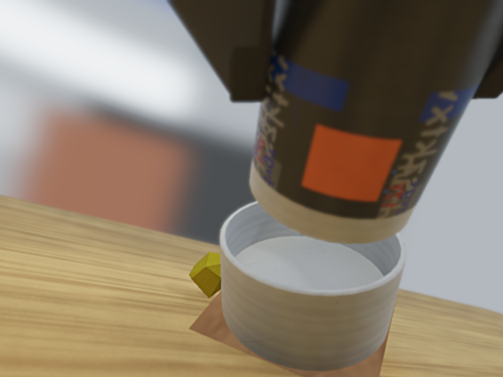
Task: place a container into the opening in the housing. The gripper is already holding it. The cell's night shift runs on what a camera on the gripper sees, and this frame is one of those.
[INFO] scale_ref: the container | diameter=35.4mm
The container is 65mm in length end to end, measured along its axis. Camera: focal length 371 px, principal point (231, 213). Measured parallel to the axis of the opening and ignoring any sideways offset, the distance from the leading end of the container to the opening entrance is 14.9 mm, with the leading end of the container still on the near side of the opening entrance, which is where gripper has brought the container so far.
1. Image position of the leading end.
(326, 195)
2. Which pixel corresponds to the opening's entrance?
(309, 234)
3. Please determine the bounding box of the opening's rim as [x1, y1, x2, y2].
[225, 196, 401, 289]
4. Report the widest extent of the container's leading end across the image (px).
143 px
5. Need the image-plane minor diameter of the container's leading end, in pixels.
79 px
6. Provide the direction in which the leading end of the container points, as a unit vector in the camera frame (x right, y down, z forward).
[-0.08, 0.77, 0.63]
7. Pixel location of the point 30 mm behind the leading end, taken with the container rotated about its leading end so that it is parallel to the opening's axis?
(343, 51)
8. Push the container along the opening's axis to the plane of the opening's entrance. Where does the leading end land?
(319, 249)
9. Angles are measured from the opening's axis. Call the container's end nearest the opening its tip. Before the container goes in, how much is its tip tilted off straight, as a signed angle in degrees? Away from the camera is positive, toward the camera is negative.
+9°
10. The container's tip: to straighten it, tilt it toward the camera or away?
Toward, by 9°.
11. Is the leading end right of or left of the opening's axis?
Right
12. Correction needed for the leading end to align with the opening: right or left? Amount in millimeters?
Left, 2.9 mm
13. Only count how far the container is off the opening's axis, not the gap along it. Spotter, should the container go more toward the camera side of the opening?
No
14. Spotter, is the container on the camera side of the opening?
Yes
